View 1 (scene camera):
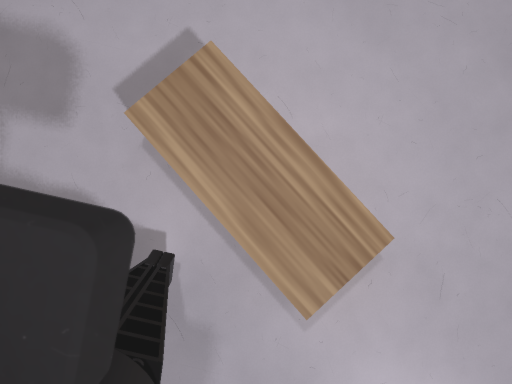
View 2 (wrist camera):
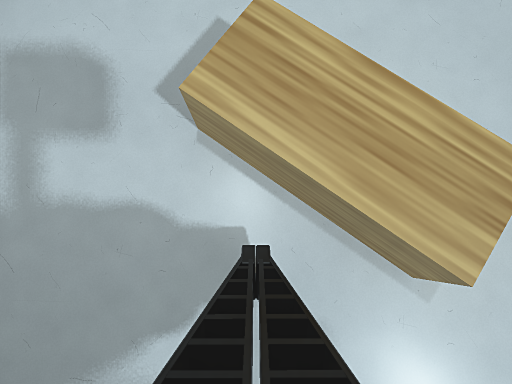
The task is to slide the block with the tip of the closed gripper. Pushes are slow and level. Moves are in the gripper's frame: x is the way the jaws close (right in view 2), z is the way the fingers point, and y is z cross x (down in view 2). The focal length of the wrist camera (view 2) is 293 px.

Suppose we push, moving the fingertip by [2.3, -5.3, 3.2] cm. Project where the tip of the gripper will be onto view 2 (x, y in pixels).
[299, 141]

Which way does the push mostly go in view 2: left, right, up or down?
up

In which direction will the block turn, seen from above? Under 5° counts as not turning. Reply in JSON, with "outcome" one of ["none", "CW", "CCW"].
{"outcome": "CW"}

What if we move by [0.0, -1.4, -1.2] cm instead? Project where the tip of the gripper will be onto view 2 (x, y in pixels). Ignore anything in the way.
[255, 249]
